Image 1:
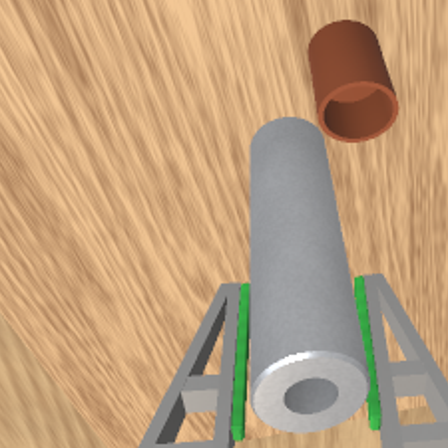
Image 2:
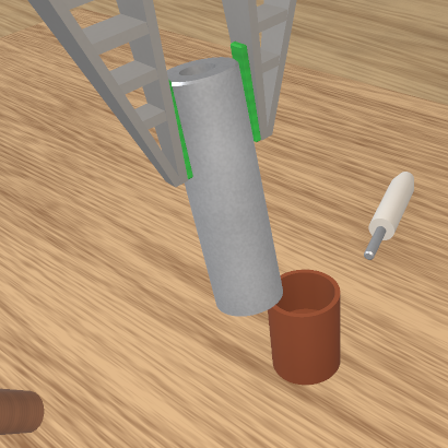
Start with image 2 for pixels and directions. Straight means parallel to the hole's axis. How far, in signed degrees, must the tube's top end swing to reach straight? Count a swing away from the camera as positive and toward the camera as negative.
-7°
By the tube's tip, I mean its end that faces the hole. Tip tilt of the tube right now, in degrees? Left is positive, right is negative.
-6°
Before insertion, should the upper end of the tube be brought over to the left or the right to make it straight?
right
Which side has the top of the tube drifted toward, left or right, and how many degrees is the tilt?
Left, 6°
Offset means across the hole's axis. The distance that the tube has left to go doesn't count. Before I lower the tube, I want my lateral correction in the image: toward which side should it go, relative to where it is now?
The right.
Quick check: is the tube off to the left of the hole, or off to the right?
It's off to the left.
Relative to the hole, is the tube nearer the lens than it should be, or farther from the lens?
Nearer
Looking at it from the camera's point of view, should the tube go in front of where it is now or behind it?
behind
